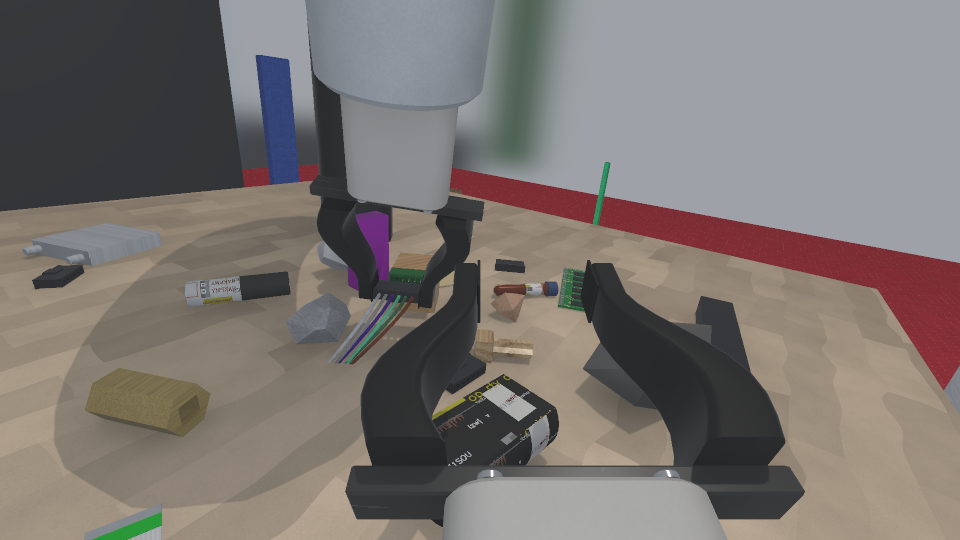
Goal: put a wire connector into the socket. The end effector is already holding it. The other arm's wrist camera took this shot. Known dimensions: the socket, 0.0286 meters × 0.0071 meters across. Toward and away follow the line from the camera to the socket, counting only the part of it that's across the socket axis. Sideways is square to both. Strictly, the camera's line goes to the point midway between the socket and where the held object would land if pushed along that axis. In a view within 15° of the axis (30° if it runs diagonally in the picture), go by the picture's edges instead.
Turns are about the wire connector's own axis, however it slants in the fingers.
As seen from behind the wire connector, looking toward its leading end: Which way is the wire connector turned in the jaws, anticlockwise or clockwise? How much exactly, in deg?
Anticlockwise, 3°
